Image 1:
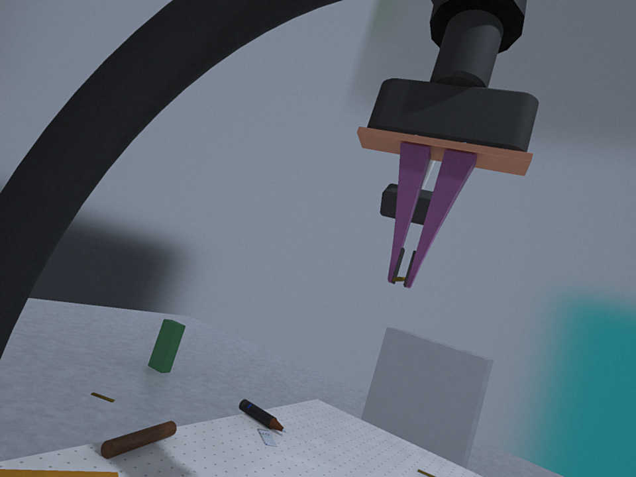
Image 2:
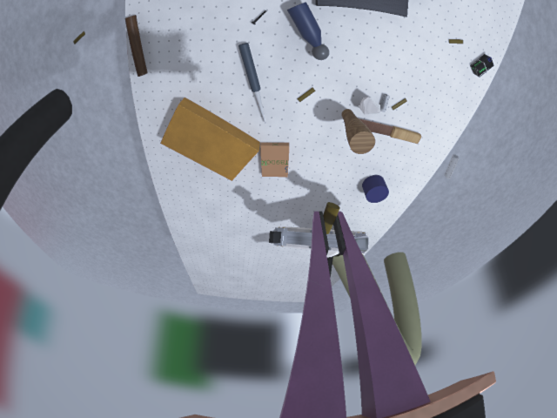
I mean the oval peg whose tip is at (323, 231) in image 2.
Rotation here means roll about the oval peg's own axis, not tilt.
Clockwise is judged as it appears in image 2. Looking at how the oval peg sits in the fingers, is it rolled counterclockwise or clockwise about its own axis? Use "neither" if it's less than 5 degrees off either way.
Clockwise
